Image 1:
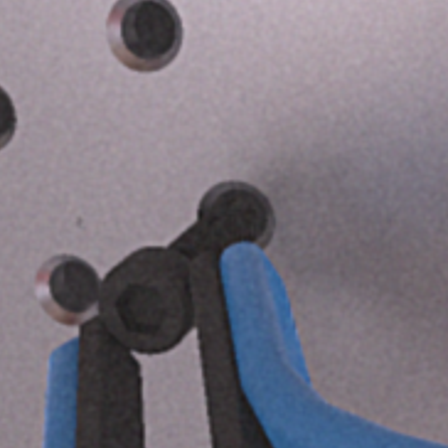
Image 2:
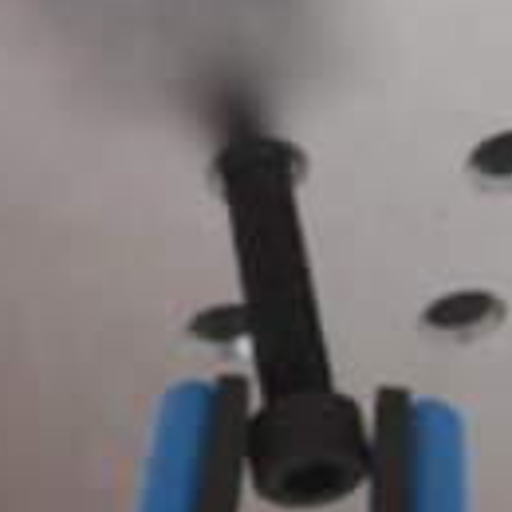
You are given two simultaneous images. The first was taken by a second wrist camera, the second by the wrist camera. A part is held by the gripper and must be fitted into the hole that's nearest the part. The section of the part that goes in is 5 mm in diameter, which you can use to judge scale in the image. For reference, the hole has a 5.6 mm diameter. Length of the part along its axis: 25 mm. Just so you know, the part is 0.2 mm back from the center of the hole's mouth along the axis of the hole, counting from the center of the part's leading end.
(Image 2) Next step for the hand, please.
It's lined up and straight, so guide it straight in.
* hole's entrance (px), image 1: (235,220)
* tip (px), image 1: (236,221)
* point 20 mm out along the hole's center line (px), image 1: (163,286)
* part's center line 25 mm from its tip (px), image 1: (142,308)
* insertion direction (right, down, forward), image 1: [0.38, -0.26, 0.89]
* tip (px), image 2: (255,173)
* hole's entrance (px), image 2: (256,172)
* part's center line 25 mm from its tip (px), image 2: (312,475)
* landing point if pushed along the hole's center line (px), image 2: (255,171)
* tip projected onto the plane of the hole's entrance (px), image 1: (237,220)
